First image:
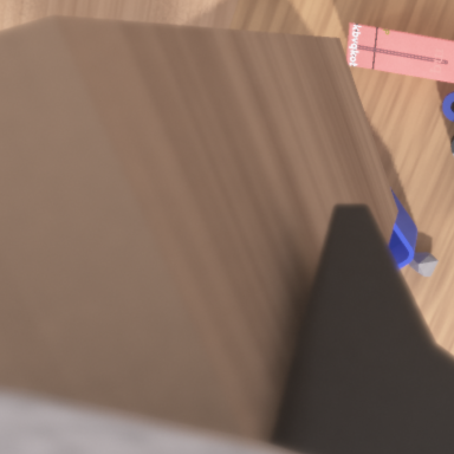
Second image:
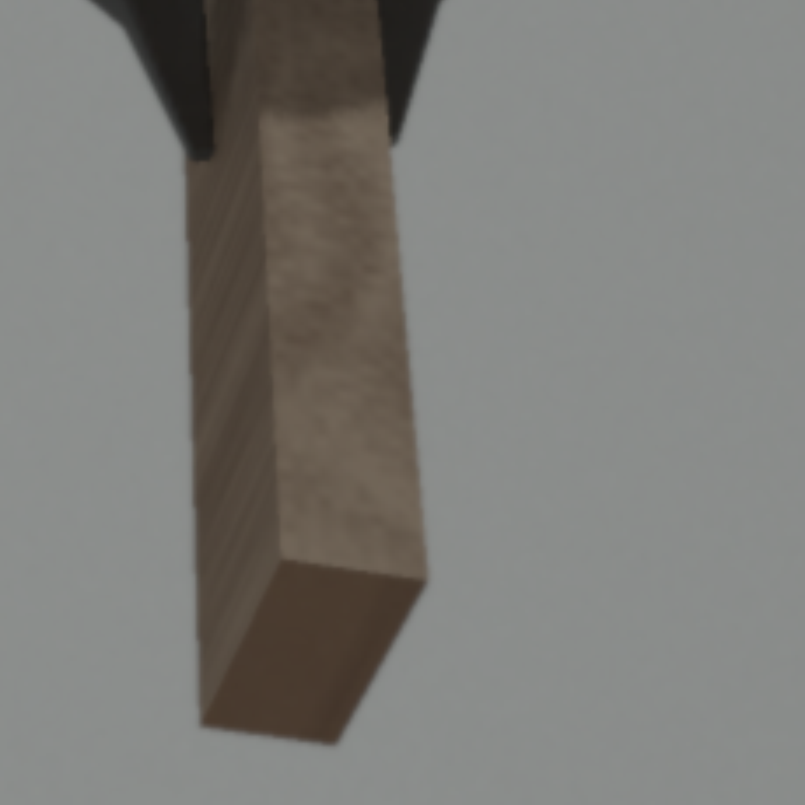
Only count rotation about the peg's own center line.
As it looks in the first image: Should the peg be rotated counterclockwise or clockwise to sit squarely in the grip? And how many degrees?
Clockwise, 16°
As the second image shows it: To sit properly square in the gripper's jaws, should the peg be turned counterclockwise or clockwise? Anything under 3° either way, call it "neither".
Counterclockwise
